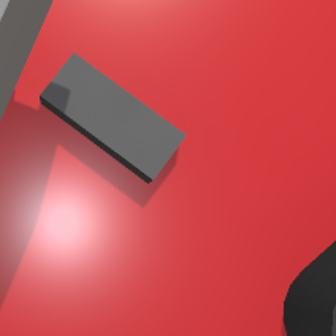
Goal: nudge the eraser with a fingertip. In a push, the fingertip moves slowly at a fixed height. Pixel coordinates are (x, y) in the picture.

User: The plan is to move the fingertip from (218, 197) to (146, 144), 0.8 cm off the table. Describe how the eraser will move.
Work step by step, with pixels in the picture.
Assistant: In the picture, it goes mostly left.
The center of mass is at (111, 118).
The push's line passes through the center of mass.
Pushing left, through the center of mass, slides it with almost no turn.
Answer: It slides along with almost no turn.
